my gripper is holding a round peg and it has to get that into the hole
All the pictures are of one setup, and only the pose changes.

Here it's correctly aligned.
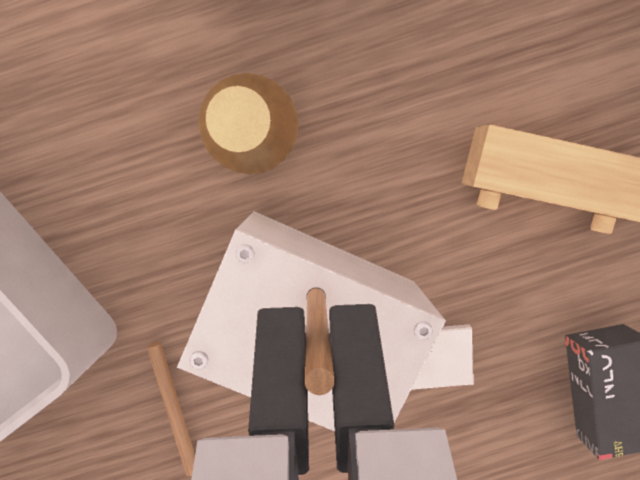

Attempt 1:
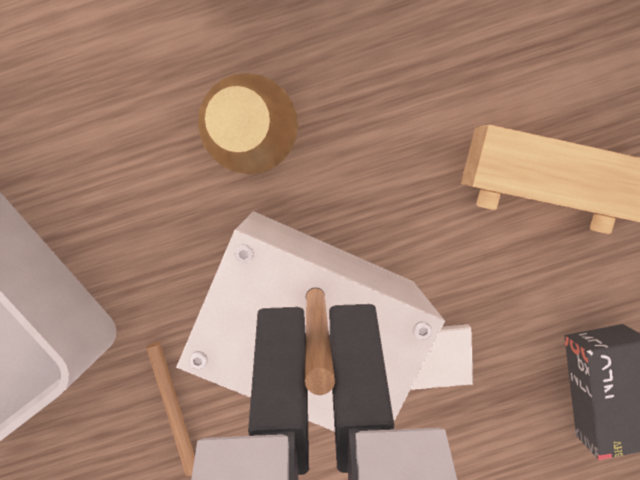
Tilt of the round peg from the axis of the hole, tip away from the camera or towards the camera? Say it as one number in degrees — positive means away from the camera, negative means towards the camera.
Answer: 0
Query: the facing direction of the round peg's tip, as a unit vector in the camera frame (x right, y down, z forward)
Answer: [-0.02, -0.17, 0.99]
